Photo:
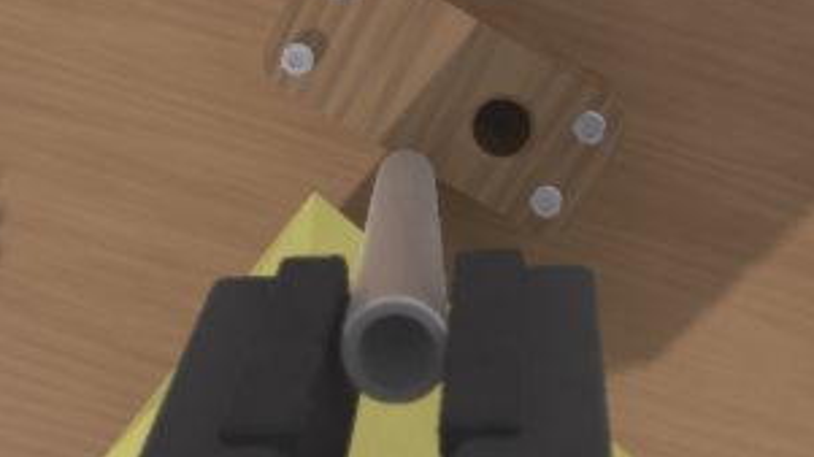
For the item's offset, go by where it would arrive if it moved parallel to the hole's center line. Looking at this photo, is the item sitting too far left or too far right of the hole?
It's sitting too far left.

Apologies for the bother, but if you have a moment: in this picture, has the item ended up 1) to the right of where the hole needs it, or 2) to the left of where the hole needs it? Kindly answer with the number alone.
2

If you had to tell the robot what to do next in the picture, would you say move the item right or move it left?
I'd say move it right.

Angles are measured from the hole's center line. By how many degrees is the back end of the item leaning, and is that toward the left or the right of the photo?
4°, toward the right.

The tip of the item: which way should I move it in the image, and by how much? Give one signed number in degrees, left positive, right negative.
-4°

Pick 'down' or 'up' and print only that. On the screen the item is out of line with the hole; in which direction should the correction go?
up

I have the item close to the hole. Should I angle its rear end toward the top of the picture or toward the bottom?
Bottom
